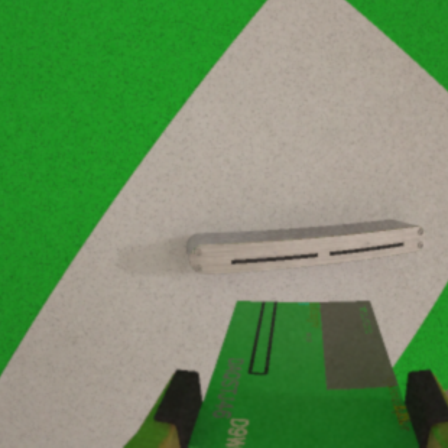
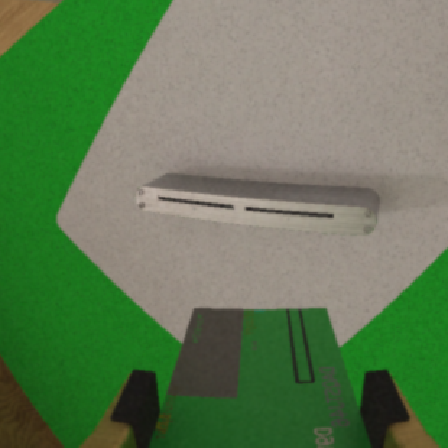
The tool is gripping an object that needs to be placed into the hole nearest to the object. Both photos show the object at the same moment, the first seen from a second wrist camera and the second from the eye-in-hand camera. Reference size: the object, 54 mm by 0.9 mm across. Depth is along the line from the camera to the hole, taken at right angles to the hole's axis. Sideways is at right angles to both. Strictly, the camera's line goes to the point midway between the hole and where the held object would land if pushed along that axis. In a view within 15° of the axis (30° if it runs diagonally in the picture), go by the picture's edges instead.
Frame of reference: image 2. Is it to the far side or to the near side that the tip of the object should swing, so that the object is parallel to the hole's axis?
Near side

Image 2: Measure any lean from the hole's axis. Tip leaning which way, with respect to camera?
Away from the camera.

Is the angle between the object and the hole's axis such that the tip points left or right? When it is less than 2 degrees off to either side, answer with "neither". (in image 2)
Left

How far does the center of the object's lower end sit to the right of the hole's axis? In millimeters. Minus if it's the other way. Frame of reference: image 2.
15.2
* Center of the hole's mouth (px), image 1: (275, 259)
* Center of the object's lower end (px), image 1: (303, 302)
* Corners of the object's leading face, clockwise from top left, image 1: (240, 300), (366, 300), (366, 302), (240, 302)
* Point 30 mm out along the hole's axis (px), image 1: (289, 271)
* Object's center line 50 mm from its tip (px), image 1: (303, 372)
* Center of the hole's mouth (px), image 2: (288, 212)
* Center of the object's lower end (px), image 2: (260, 309)
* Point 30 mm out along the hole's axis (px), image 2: (274, 231)
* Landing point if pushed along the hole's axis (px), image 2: (310, 224)
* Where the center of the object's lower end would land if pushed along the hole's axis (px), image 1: (253, 250)

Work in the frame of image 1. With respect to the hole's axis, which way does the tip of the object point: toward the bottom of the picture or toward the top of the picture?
Up
